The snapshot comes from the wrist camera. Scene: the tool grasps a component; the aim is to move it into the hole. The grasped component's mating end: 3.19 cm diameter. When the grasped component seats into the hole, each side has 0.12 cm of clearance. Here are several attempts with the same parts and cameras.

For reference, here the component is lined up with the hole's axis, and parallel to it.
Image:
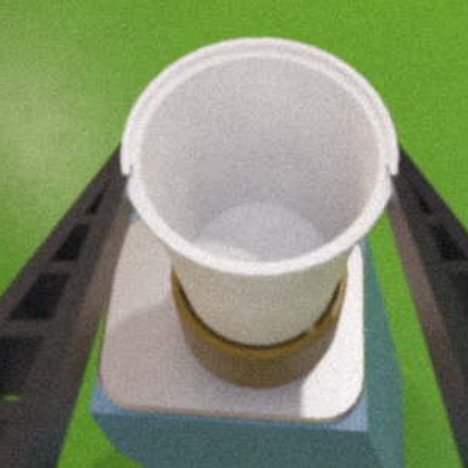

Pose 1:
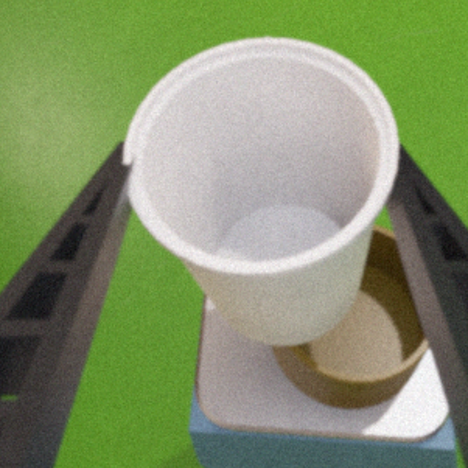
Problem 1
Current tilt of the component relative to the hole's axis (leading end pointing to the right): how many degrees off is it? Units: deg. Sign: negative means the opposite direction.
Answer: 6.1
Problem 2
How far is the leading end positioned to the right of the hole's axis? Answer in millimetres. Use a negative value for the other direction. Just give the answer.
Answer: -16
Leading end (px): [284, 270]
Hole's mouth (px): [355, 296]
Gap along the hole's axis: 12 mm

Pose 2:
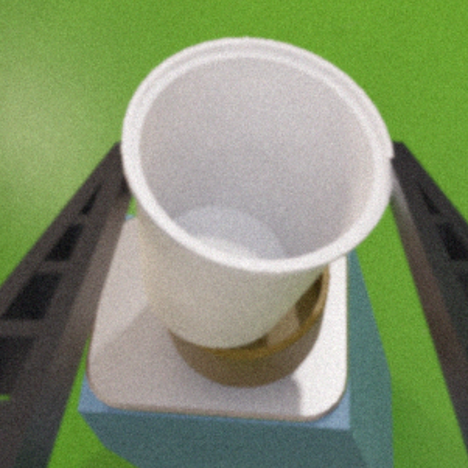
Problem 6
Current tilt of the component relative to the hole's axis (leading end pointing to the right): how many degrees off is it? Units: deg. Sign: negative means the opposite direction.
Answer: -10.4
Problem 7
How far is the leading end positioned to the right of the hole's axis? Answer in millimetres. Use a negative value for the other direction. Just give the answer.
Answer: -5
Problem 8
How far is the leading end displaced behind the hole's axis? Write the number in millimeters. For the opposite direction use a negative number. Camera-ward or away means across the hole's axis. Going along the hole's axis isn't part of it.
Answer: -2
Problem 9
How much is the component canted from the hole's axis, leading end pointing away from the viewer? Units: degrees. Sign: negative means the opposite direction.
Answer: -0.6
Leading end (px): [218, 272]
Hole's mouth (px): [243, 271]
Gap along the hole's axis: 5 mm

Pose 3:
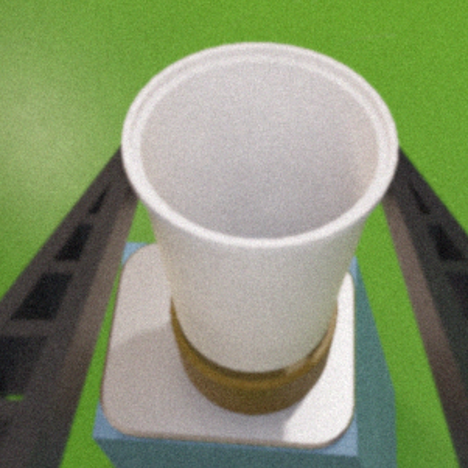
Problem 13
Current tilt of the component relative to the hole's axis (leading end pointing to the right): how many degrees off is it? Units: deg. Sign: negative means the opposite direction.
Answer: -1.5
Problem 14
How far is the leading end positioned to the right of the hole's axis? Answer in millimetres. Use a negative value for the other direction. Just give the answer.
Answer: 0
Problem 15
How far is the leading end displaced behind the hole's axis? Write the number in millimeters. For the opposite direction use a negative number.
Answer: -4
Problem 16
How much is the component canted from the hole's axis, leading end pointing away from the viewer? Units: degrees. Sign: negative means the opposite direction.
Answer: -10.2
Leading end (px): [254, 298]
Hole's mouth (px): [254, 303]
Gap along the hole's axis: 14 mm

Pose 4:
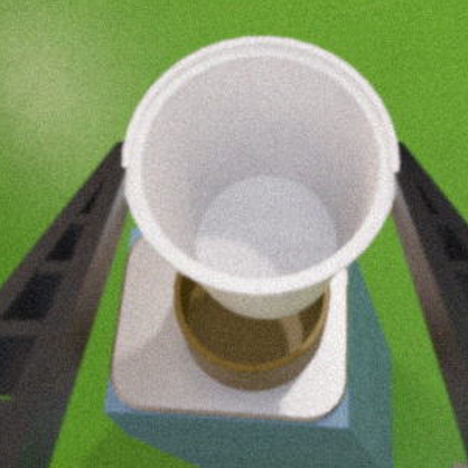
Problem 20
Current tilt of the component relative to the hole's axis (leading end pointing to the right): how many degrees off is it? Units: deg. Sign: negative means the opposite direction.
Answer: 1.0
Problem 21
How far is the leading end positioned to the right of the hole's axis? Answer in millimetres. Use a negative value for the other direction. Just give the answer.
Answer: 4
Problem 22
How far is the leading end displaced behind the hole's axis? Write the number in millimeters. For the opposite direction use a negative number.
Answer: 3
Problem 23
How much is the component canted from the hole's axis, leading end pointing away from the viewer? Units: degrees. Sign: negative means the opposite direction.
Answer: 4.6
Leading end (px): [266, 243]
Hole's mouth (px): [252, 290]
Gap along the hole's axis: 23 mm
